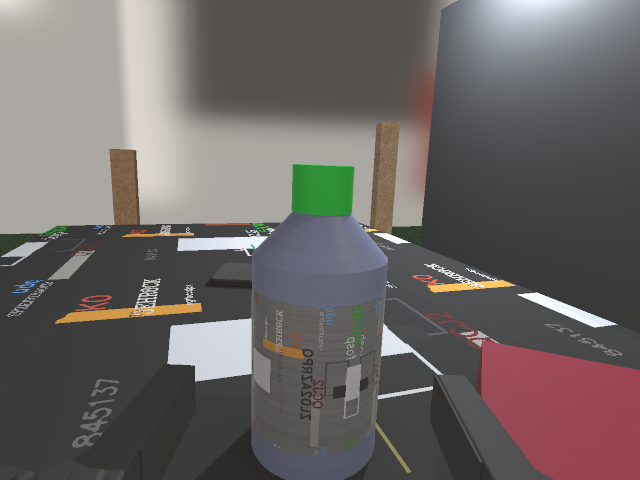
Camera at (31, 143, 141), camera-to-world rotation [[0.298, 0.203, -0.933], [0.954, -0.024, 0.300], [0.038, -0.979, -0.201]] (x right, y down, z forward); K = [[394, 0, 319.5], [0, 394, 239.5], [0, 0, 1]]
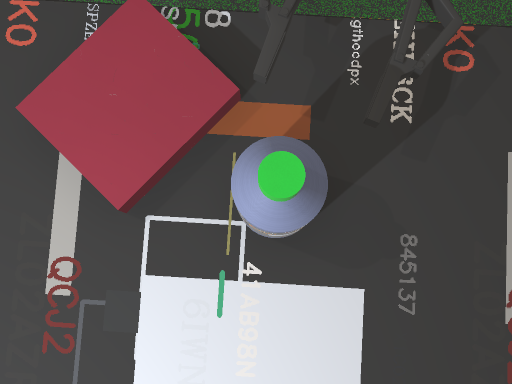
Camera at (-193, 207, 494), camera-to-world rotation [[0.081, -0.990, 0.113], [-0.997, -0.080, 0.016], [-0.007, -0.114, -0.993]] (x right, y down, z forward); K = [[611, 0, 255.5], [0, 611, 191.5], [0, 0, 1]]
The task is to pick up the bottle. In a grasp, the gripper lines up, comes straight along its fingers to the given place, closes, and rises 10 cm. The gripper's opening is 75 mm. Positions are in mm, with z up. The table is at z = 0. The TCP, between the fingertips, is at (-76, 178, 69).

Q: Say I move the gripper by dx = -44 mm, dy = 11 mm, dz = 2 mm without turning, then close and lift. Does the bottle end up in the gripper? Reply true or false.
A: false

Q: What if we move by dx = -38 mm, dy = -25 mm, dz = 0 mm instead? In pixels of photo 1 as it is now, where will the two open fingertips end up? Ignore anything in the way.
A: (128, 343) and (321, 350)

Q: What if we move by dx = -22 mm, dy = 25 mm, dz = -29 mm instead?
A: (261, 413) and (446, 420)

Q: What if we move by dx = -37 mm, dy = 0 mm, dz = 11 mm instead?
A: (194, 311) and (381, 319)

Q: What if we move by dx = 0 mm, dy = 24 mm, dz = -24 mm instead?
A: (269, 441) and (484, 449)

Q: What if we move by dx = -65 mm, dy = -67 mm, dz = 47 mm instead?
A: (16, 212) and (205, 219)

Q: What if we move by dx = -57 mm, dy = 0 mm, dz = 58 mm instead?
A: (191, 189) and (368, 196)

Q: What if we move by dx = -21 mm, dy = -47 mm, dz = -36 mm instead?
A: (56, 465) and (271, 473)
